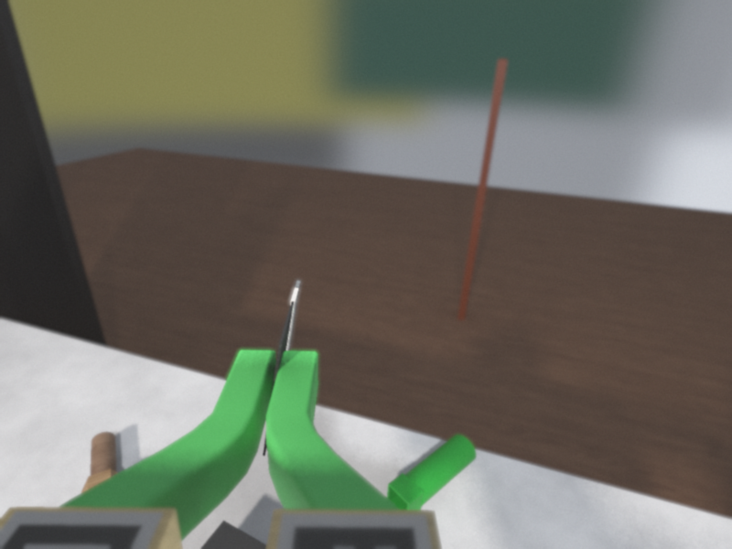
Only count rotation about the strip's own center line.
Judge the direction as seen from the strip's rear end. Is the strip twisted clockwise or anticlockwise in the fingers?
clockwise

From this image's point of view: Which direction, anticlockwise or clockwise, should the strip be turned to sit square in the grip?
anticlockwise

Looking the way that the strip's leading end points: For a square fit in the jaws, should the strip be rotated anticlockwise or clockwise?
anticlockwise

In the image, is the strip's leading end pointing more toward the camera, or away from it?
away
